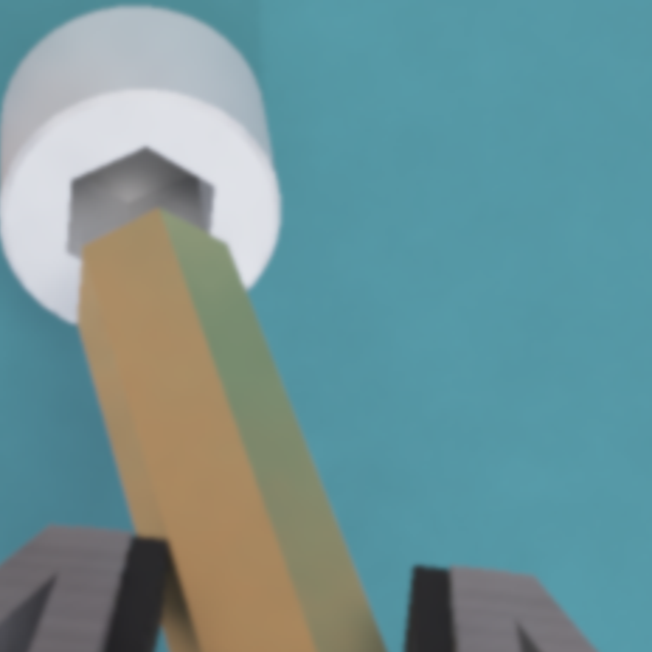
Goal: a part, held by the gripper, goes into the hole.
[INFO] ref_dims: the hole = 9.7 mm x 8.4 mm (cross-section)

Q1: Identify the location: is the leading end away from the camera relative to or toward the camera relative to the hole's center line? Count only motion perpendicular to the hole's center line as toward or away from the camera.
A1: Toward

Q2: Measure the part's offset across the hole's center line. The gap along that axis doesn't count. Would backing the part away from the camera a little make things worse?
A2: No
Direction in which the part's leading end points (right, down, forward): [-0.20, -0.46, 0.87]
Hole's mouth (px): (140, 219)
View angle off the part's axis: 33°
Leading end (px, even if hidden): (150, 276)

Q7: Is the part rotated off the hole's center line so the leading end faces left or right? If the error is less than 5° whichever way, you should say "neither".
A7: Left

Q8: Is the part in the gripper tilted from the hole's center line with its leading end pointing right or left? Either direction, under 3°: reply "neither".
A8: Left
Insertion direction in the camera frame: [-0.07, -0.45, 0.89]

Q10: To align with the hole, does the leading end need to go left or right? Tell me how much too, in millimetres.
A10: 0 mm

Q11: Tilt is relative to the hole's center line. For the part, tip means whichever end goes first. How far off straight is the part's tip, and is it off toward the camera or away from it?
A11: 2°, toward the camera
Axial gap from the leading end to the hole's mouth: 12 mm
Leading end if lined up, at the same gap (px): (148, 322)

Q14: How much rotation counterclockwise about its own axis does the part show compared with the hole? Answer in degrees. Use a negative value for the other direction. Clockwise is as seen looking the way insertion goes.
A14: 0

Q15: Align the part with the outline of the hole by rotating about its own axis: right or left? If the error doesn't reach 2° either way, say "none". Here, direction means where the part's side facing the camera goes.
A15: none
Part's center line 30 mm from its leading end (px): (265, 621)
